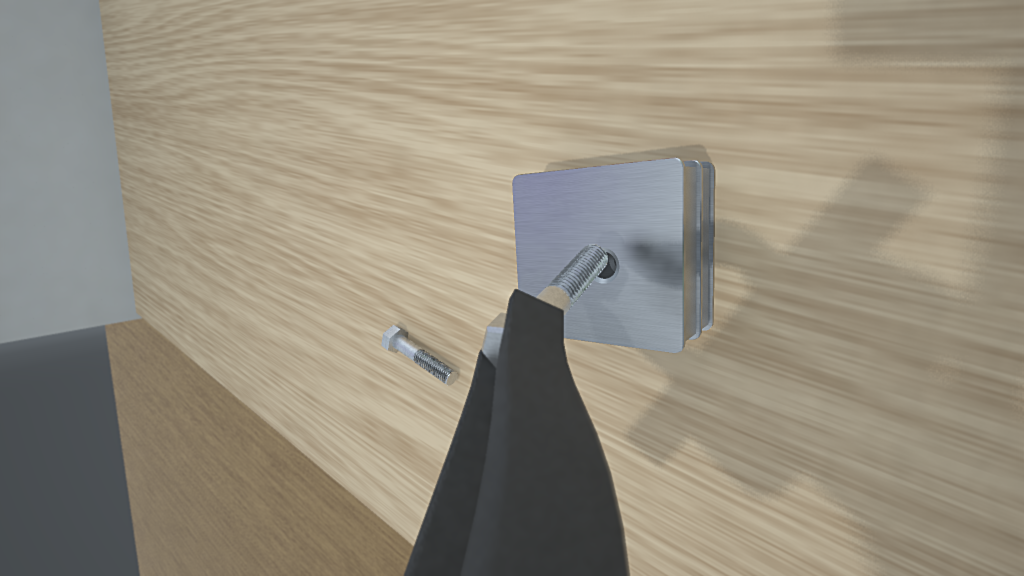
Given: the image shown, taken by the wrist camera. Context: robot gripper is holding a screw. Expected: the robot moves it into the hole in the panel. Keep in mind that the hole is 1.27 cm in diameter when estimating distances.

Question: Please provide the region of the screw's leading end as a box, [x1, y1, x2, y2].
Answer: [582, 243, 608, 268]
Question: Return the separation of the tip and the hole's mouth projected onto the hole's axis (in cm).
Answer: 2.2
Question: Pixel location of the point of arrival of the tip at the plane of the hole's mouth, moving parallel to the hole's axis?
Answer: [618, 250]
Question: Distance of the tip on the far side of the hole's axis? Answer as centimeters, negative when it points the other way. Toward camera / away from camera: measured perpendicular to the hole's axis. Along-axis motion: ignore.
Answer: -0.9
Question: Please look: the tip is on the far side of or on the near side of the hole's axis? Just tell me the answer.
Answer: Near side
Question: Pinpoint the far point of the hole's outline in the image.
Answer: [590, 268]
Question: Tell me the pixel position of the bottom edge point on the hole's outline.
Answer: [605, 278]
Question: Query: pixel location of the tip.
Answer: [594, 256]
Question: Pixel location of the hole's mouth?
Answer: [602, 265]
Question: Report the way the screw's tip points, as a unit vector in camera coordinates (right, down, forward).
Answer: [0.51, -0.48, 0.71]
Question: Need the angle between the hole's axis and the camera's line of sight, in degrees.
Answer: 28
